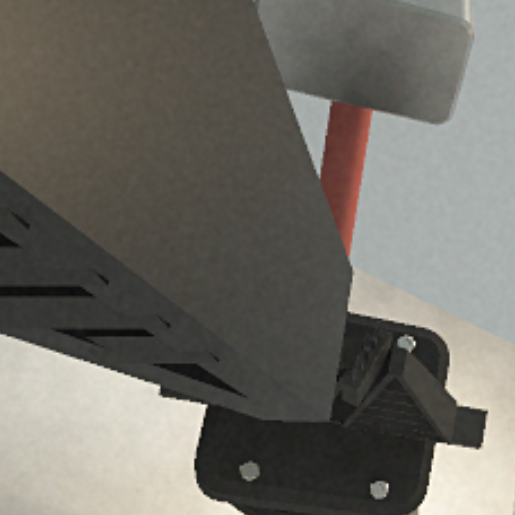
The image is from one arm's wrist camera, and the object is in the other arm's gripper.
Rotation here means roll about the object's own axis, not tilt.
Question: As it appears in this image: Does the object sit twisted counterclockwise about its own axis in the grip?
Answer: No
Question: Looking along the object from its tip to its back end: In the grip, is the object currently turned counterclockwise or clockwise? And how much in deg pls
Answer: Clockwise, 20°
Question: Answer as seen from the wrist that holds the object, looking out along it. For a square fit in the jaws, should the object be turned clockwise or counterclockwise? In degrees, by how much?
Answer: Clockwise, 20°
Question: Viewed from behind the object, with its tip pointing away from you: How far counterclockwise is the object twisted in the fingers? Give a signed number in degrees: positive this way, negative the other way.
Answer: 20
